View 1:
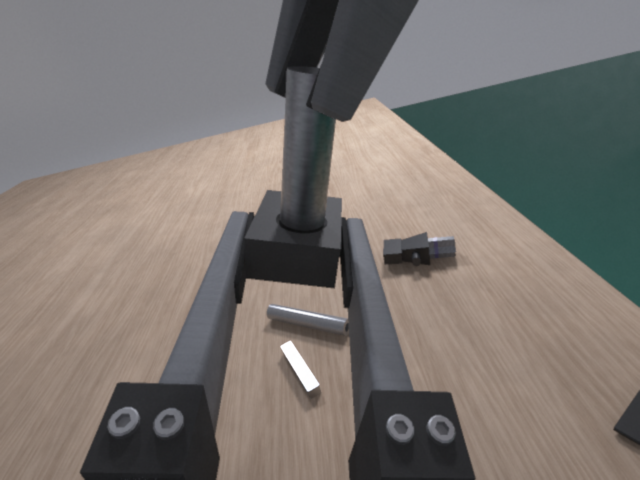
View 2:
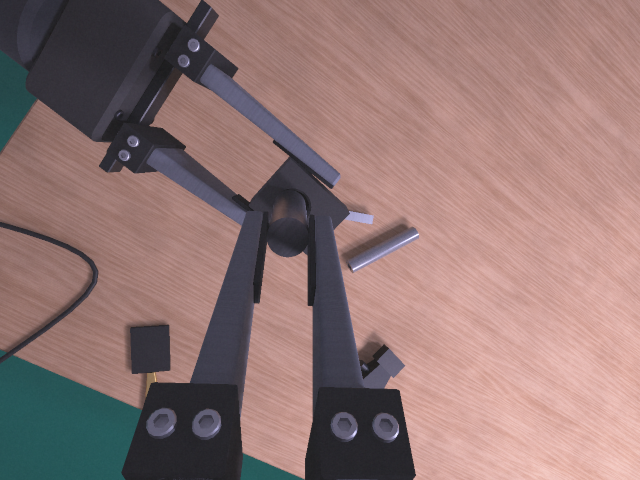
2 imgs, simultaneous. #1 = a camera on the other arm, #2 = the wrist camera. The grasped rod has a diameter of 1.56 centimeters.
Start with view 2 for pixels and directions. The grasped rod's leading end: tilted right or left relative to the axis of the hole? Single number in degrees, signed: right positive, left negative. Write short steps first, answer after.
Leading end at (289, 205)
30 mm back along its center line: (288, 223)
If it were straight, that would be at (288, 223)
The difference has a component of 0.2 px left
At about 2.42 px/mm, that's 0.2 / 2.42 = 0.1 mm
Its tail end leans asin(0.1 / 30) = 0° that way
Answer: 0
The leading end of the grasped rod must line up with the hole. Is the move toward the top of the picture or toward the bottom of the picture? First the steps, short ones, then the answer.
Leading end at (289, 205), hole at (292, 206)
Gap along the axis ≈ 1.4 mm
Pushed straight in, it lands at (289, 205)
Its miss has a component of 1.8 px toward the top of the picture
Scale that way ≈ 1.98 px/mm
Offset = 1.8 / 1.98 = 0.9 mm
Answer: Down
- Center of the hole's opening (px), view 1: (301, 220)
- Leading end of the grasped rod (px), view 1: (302, 219)
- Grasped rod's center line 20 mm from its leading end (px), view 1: (306, 164)
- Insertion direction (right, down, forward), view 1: [-0.09, 0.86, 0.51]
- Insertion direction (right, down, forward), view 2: [-0.06, -0.33, 0.94]
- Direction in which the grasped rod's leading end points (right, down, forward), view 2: [-0.06, -0.33, 0.94]
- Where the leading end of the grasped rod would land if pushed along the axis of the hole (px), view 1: (302, 222)
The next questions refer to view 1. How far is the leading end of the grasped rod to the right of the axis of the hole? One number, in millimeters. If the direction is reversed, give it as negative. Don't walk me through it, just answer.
0.2
